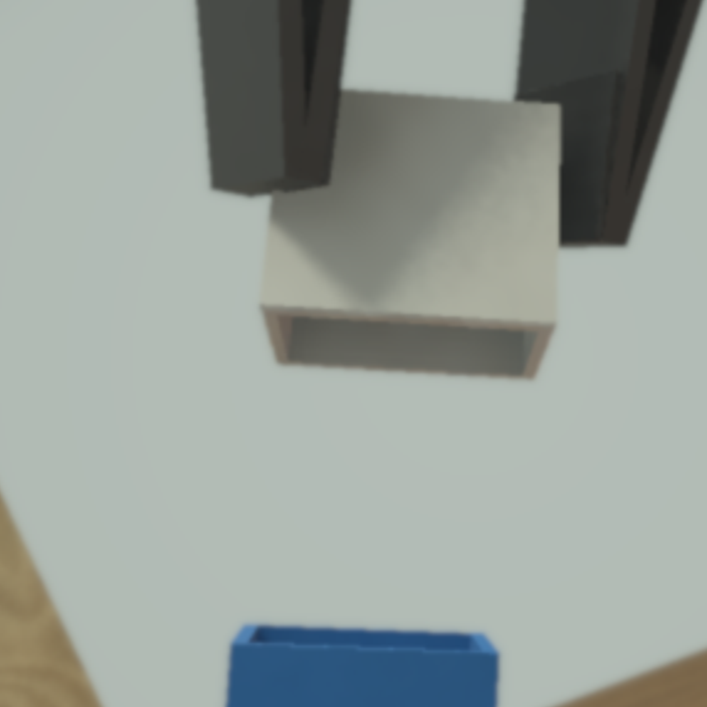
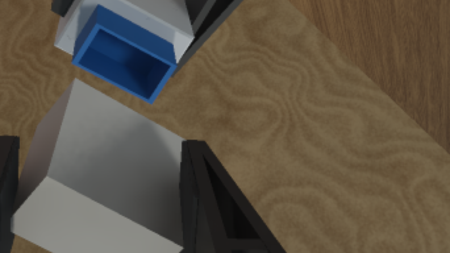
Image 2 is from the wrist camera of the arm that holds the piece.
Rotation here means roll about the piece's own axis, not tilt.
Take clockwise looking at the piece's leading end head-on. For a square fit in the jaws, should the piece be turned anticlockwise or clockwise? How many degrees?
Clockwise, 29°
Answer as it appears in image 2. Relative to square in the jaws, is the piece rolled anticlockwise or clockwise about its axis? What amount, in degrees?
Clockwise, 29°
